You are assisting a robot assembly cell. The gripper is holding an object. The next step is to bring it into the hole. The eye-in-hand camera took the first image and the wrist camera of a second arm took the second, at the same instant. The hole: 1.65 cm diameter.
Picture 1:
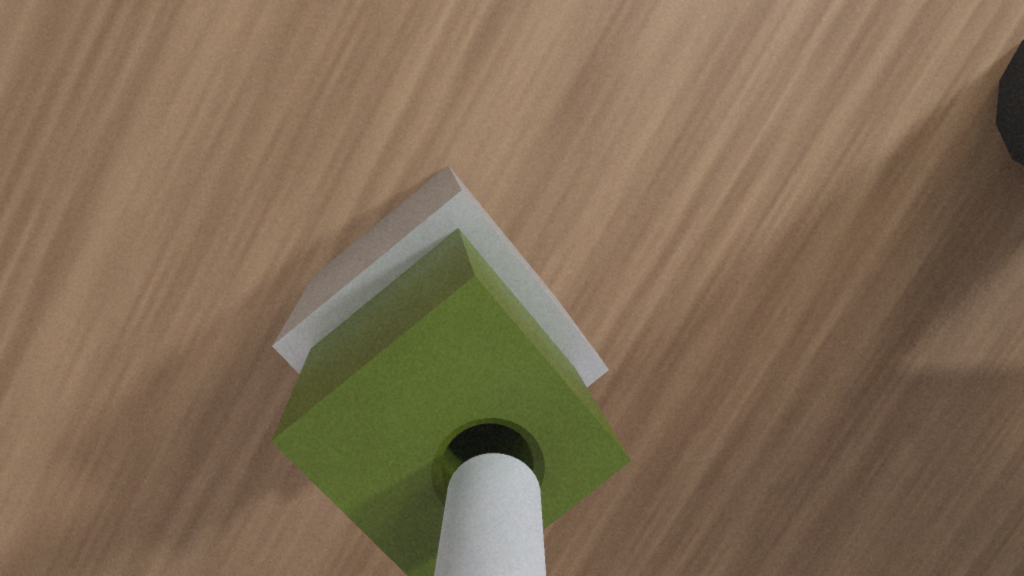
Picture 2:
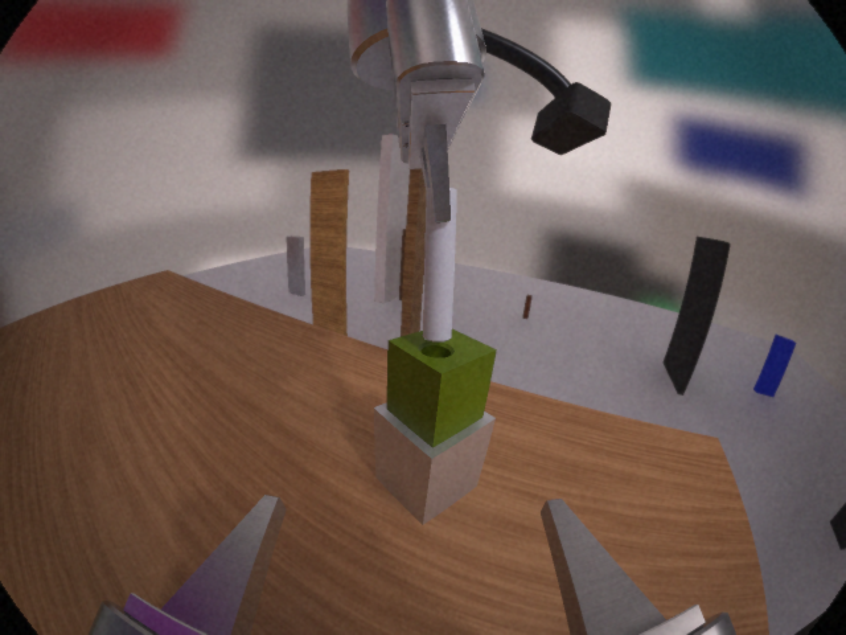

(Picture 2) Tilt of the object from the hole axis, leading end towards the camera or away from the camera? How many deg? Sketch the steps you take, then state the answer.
If it were straight, the object would be seen about 65° from end-on
It's seen about 72° from end-on
Its tail end leans 72 - 65 = 7° away from the camera, so its leading end points towards the camera
Answer: towards, 7°
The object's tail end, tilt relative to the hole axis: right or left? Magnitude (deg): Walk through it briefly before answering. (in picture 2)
Leading end at (436, 338)
50 mm back along its center line: (440, 243)
If it were straight, that would be at (445, 245)
The difference has a component of 5.3 px left
At about 2.0 px/mm, that's 5.3 / 2.0 = 2.6 mm
Its tail end leans asin(2.6 / 50) = 3° that way, so its leading end points right
Answer: left, 3°
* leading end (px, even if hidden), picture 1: (494, 492)
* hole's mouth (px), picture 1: (488, 471)
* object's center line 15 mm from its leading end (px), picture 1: (491, 546)
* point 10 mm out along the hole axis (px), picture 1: (494, 499)
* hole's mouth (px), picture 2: (436, 349)
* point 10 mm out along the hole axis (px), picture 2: (437, 332)
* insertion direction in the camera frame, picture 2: [-0.07, 0.93, 0.36]
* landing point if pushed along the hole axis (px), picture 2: (435, 349)
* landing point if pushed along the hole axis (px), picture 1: (490, 472)
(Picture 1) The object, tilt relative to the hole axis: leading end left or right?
right
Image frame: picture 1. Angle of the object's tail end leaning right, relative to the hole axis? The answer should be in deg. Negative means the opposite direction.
-7
